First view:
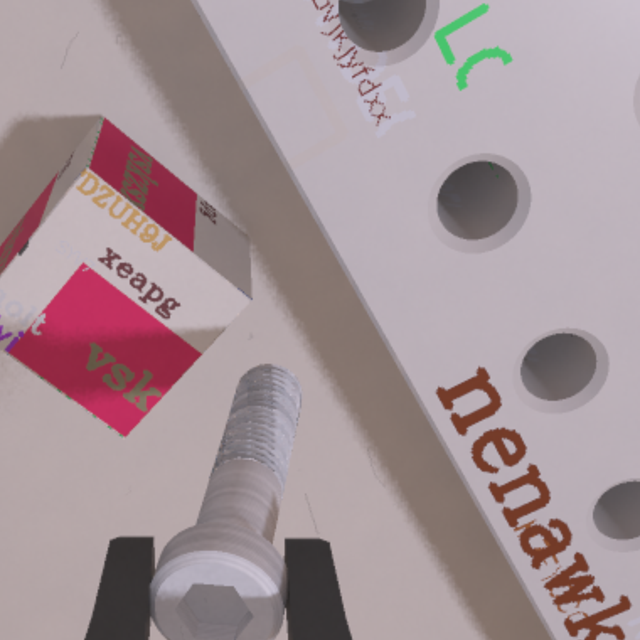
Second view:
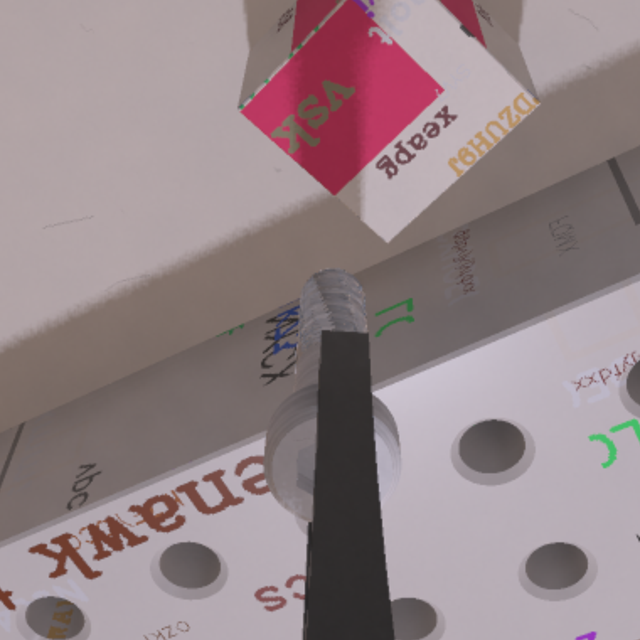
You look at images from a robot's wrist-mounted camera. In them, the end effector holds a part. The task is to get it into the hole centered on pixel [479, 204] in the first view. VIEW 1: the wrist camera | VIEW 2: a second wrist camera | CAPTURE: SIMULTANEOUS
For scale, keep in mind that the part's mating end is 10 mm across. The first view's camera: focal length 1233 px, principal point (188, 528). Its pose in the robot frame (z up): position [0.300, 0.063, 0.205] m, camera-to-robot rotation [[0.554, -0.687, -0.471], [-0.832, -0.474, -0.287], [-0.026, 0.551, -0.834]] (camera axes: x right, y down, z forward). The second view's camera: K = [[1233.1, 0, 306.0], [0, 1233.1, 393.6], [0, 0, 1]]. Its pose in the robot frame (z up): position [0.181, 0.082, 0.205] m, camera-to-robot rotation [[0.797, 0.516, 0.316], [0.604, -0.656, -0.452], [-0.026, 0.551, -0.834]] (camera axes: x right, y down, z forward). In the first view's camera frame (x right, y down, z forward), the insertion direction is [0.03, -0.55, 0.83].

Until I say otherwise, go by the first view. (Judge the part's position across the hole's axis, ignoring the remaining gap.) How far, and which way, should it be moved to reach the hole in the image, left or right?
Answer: 34.3 mm right

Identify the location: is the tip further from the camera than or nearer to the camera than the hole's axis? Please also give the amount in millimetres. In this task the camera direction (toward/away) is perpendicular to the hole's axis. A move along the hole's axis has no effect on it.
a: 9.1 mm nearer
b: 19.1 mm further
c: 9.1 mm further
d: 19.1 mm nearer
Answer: b

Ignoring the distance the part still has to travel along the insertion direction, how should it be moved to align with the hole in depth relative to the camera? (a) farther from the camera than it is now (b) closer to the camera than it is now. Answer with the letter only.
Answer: b

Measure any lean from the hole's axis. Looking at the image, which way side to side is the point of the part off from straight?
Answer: Right

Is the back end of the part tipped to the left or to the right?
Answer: left

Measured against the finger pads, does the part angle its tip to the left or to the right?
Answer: right

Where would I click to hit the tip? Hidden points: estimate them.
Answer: (270, 392)

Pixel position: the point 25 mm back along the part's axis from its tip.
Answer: (248, 479)

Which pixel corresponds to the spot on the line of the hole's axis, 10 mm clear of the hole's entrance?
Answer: (492, 230)

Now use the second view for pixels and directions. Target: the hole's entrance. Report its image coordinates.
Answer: (492, 452)

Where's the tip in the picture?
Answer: (332, 297)

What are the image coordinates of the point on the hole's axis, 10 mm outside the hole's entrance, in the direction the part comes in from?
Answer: (499, 489)

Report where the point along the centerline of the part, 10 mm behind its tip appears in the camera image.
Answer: (332, 322)

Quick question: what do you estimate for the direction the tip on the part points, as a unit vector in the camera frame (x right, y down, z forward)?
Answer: [0.02, -0.42, 0.91]

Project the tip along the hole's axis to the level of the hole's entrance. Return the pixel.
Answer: (332, 295)

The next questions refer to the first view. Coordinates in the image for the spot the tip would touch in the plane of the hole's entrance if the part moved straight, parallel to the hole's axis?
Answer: (269, 390)
